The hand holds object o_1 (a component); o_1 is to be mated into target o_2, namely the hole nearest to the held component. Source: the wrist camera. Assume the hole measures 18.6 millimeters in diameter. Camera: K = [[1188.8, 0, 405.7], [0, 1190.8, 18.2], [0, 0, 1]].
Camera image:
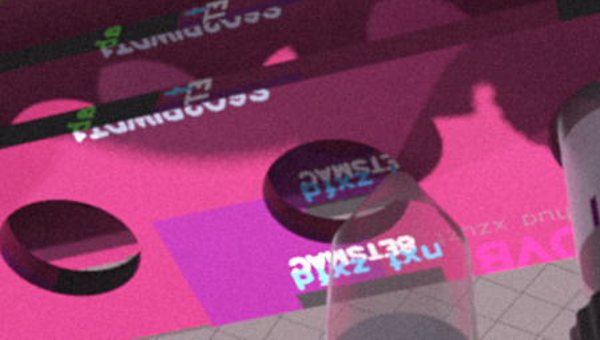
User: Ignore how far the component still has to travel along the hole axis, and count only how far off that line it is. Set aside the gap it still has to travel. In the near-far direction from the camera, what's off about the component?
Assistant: It's too near the camera.
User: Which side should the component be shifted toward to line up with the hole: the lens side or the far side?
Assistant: the far side
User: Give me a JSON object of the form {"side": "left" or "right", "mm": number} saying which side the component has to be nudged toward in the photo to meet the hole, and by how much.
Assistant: {"side": "left", "mm": 8}
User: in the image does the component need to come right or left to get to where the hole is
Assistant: left
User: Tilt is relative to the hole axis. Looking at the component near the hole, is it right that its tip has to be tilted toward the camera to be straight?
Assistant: Yes
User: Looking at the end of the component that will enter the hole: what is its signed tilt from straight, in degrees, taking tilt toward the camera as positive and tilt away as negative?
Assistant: -10°
